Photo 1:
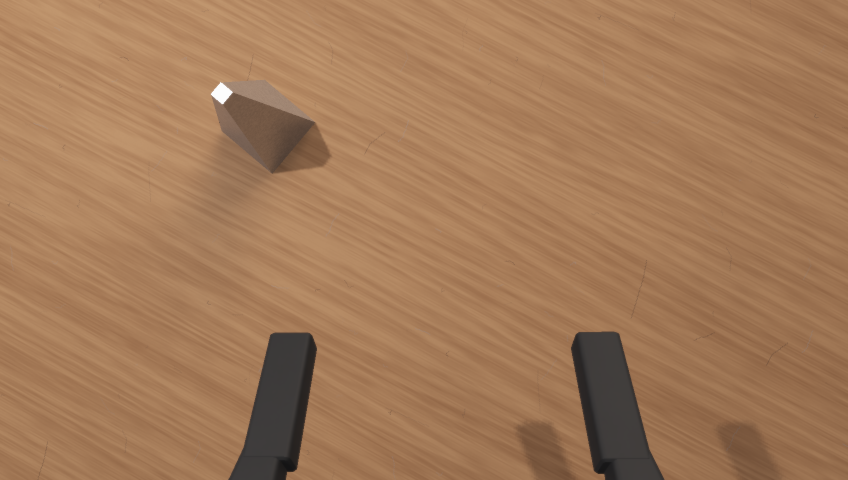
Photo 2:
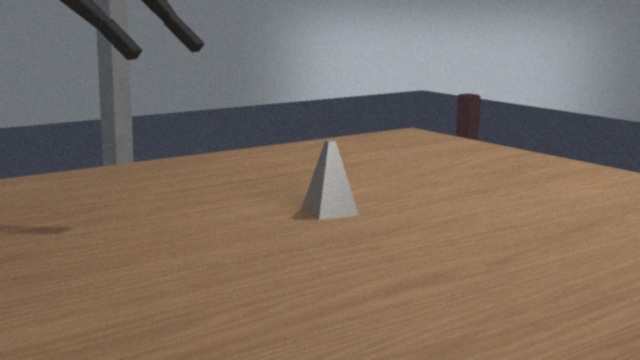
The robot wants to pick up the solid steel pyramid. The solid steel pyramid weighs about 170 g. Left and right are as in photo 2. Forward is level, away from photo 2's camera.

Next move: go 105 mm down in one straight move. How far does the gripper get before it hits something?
All the way
